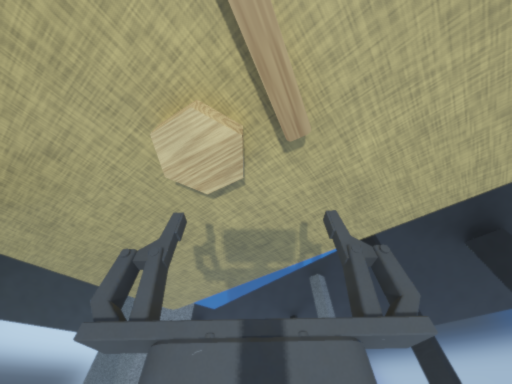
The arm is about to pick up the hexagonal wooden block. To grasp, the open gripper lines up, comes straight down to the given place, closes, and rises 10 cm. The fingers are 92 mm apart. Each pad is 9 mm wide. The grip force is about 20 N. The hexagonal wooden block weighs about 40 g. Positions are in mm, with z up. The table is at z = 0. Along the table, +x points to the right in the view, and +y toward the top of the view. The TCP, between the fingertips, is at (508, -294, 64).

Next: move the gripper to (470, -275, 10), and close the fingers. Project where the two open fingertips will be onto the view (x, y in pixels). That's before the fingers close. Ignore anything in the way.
(149, 152) and (263, 150)

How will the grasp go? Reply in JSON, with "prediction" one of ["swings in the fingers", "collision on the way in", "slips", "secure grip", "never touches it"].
{"prediction": "secure grip"}
